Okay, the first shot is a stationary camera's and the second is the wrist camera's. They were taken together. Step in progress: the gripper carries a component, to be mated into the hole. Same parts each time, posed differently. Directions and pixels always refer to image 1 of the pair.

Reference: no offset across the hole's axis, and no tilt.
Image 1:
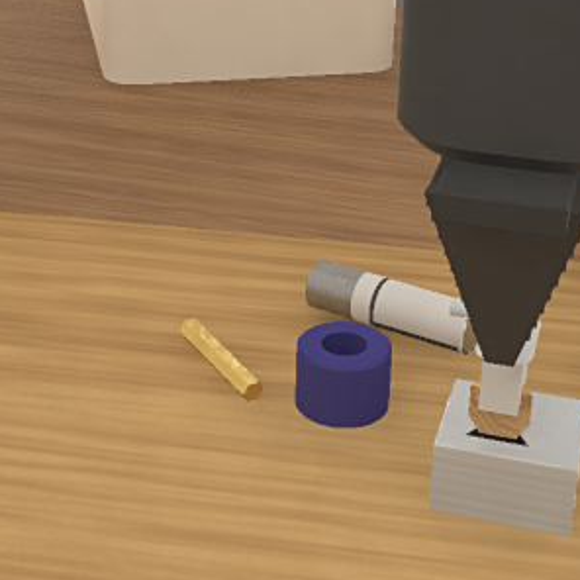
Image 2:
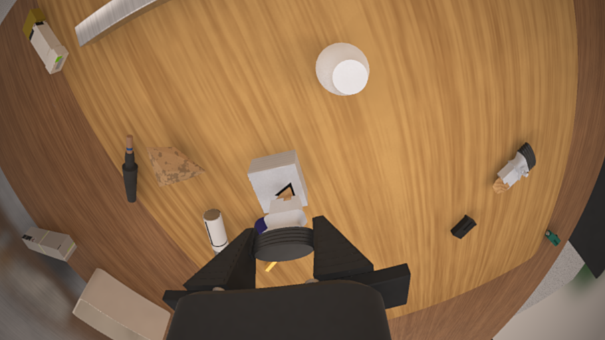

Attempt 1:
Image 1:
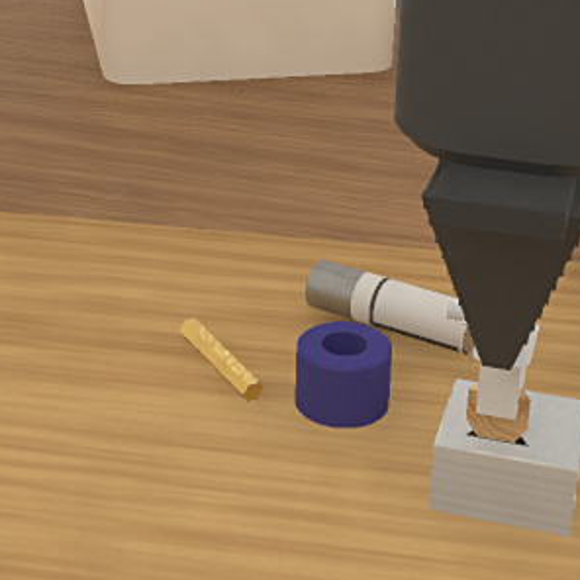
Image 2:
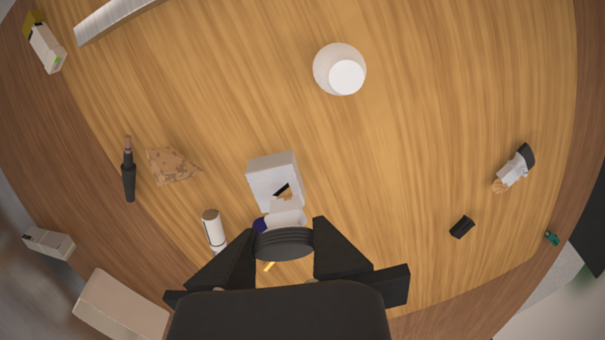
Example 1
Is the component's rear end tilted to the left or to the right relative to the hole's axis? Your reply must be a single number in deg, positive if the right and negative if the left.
0

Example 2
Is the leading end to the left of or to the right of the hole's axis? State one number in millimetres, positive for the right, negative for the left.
-0.4

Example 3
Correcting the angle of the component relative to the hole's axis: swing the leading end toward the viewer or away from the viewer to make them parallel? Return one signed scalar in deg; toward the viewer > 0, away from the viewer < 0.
0

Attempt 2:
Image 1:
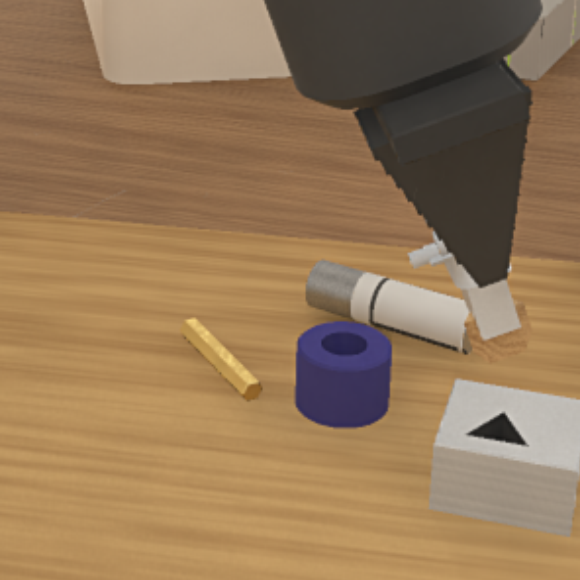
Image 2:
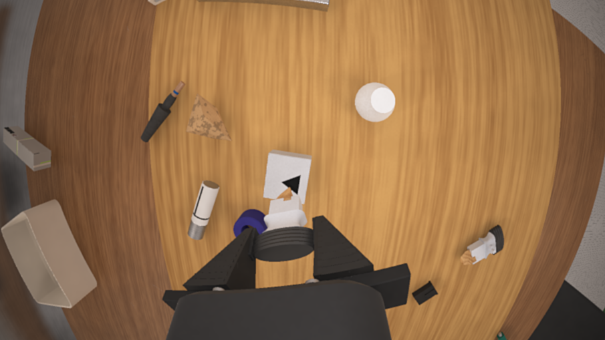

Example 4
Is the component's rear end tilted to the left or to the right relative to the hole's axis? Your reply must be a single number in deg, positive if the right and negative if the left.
-20

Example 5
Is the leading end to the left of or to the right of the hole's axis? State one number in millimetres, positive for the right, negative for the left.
-0.5

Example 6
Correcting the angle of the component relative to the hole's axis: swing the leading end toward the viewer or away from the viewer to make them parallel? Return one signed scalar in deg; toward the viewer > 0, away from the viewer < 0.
5

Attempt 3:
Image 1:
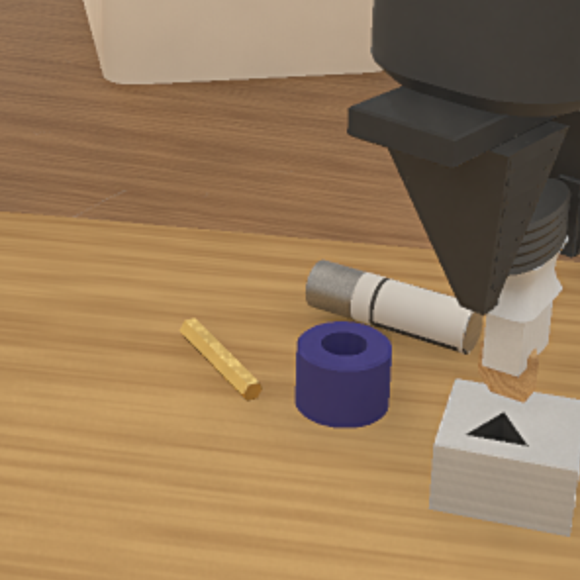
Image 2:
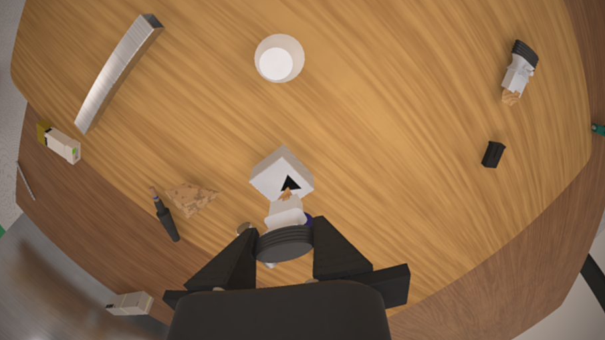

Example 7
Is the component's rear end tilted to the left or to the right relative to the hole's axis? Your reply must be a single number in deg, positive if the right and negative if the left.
0

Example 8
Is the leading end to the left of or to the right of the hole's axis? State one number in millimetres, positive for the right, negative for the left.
1.9

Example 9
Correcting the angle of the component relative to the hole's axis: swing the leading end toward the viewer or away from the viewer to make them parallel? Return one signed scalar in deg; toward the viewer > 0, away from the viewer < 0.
0
